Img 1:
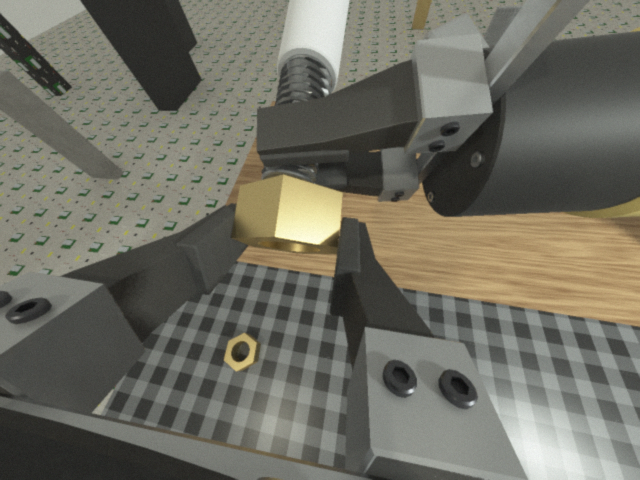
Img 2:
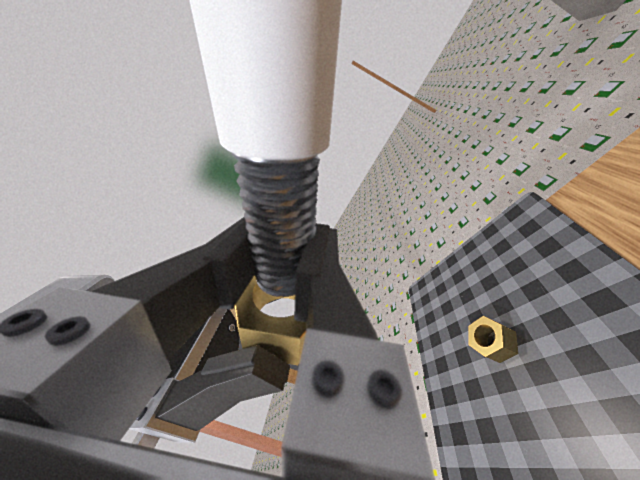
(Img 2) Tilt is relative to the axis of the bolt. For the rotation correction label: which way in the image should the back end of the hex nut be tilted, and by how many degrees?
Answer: Right, 3°
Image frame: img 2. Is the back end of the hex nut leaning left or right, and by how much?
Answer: Left, 3°
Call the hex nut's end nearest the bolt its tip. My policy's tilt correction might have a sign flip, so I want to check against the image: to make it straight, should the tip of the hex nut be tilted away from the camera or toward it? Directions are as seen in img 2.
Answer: The tip should be tilted toward the camera.
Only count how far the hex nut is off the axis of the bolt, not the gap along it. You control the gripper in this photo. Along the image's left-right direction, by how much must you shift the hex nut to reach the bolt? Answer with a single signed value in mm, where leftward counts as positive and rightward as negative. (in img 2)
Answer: -1.2 mm
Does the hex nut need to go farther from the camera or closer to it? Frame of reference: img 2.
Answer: Farther from the camera, by 3.8 mm.
